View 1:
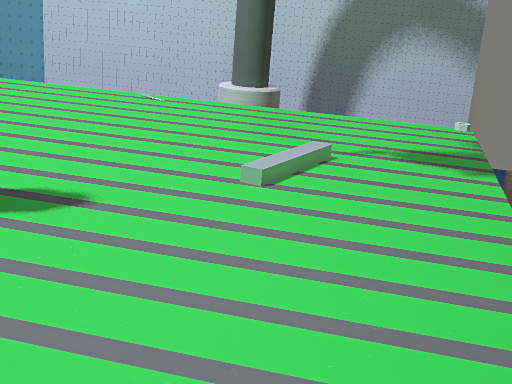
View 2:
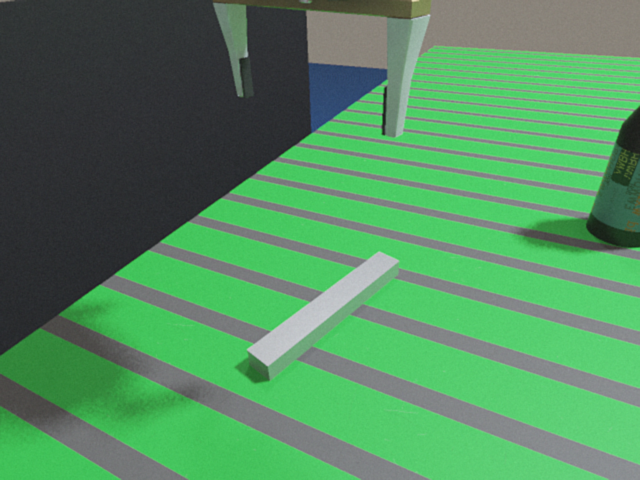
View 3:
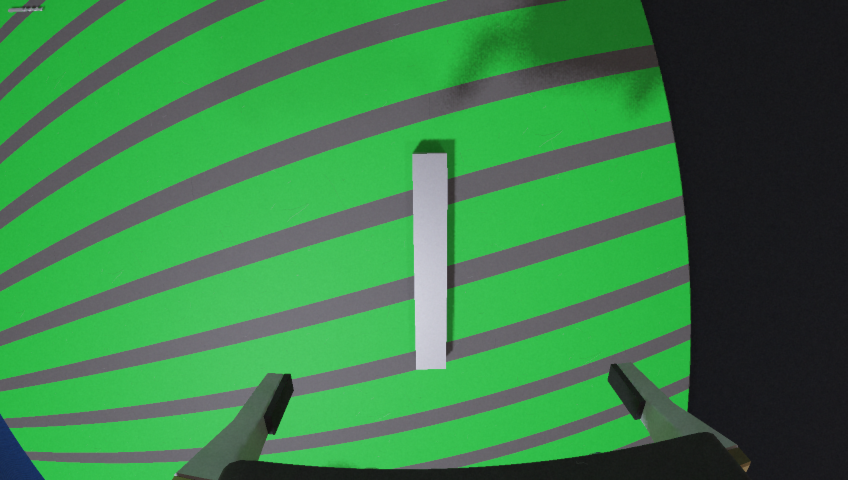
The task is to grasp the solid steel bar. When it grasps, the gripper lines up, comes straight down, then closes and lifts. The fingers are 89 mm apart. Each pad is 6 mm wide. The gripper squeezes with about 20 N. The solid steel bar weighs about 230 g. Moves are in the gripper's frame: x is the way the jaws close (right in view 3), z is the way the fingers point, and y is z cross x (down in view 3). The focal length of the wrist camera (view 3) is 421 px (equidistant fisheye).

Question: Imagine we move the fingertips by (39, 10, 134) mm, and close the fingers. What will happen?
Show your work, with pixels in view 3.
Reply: Open fingertips: (424, 264) and (573, 261)
Their height above the table: 4 mm
Way in: a finger hits the solid steel bar at (424, 264).
Answer: A finger hits the solid steel bar on the way in.

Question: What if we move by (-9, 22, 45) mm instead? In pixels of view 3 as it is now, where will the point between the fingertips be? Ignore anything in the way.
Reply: (420, 366)

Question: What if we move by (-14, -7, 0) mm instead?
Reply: (402, 363)

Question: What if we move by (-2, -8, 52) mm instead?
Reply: (438, 287)

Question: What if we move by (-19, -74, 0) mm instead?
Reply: (374, 89)
